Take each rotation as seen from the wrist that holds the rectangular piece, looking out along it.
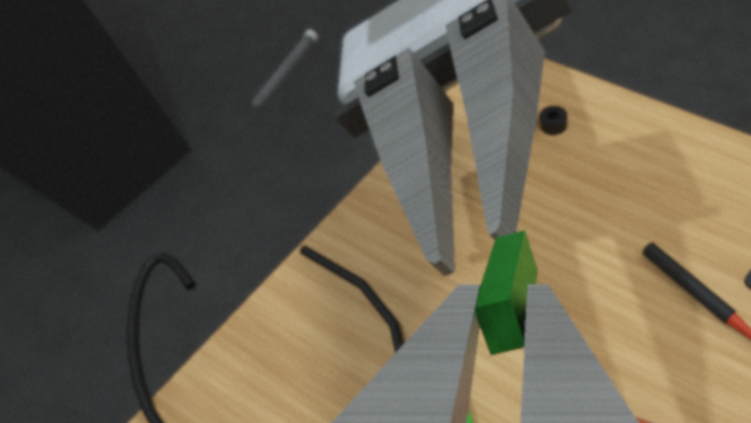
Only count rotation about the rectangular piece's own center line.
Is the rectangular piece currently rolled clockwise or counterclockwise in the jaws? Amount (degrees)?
counterclockwise, 17 degrees
